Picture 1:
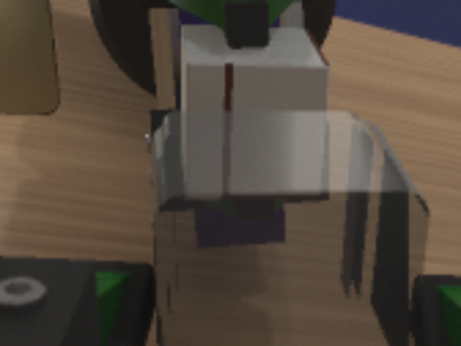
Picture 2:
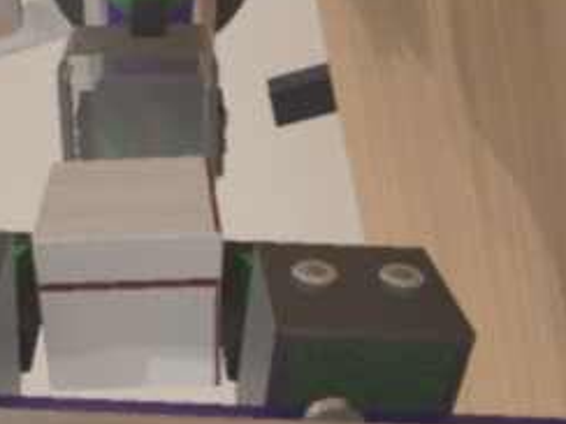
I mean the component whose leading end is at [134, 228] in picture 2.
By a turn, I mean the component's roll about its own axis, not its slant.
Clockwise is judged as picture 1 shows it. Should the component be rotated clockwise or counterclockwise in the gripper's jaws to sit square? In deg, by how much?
5° counterclockwise

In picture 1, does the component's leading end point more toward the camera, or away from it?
Toward
